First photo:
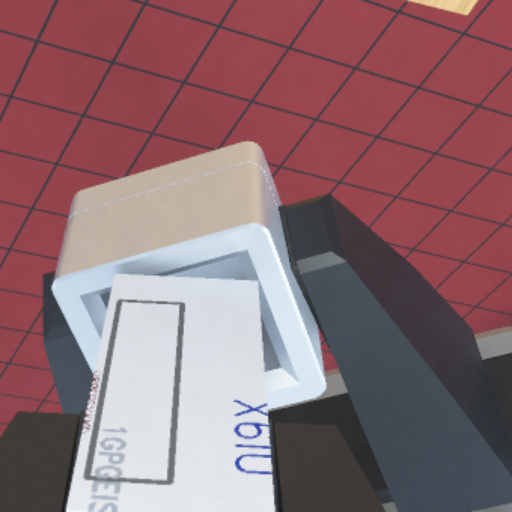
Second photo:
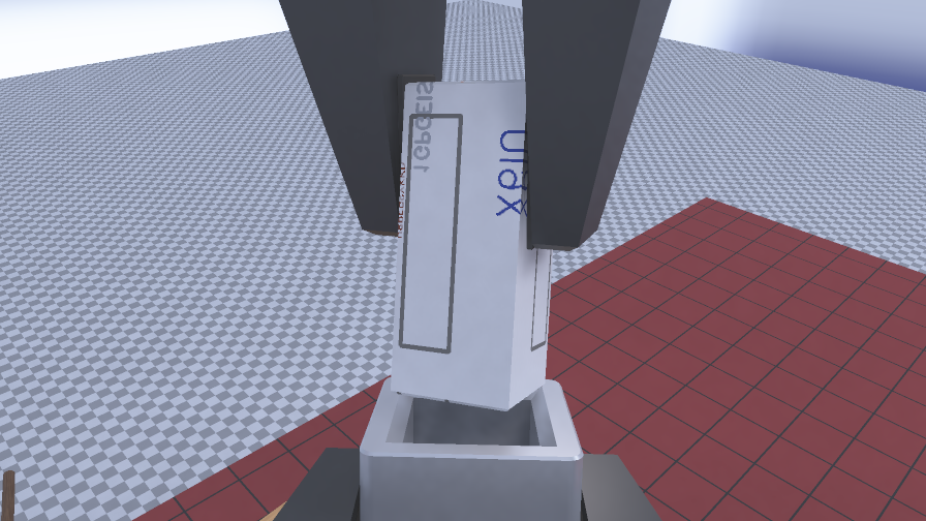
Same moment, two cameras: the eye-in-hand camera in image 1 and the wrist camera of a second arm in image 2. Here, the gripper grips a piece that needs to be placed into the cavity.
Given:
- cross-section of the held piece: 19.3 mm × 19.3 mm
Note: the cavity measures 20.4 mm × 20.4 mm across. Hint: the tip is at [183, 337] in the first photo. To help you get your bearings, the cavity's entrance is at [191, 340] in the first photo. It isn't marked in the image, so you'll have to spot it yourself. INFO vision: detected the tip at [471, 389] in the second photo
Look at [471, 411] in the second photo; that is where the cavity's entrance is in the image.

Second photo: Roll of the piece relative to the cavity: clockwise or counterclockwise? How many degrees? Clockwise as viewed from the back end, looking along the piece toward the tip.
Clockwise, 21 degrees
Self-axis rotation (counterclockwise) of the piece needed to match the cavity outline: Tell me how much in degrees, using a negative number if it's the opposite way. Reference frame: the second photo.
21
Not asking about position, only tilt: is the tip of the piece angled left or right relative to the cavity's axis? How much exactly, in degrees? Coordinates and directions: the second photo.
Left, 2 degrees
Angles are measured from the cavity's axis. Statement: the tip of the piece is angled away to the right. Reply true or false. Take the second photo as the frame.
false
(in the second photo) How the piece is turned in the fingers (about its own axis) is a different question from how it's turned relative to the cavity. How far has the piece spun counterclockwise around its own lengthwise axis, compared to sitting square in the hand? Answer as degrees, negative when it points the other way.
0
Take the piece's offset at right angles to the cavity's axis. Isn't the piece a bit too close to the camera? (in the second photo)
No
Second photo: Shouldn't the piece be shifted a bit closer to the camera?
Yes
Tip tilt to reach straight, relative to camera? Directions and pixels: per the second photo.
7° away from the camera.
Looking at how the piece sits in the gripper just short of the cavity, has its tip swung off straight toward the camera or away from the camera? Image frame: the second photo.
Its tip has swung 7° toward the camera.
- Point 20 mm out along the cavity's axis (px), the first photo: [188, 443]
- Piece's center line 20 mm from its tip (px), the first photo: [178, 425]
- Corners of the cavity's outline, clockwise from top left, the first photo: [98, 302], [237, 264], [282, 376], [149, 410]
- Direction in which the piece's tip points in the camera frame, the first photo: [0.06, -0.34, 0.94]
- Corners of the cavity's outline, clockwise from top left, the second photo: [413, 386], [531, 389], [541, 440], [400, 436]
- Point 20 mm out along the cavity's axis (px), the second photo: [473, 288]
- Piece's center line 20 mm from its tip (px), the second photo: [477, 266]
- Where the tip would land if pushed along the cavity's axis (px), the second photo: [470, 404]
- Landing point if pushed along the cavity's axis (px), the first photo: [184, 326]
